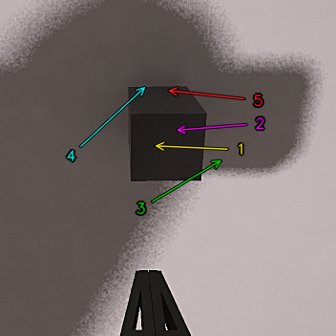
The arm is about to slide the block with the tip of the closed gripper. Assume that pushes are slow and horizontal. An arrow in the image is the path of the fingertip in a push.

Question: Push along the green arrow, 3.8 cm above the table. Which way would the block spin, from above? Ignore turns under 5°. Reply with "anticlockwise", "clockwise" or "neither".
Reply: anticlockwise
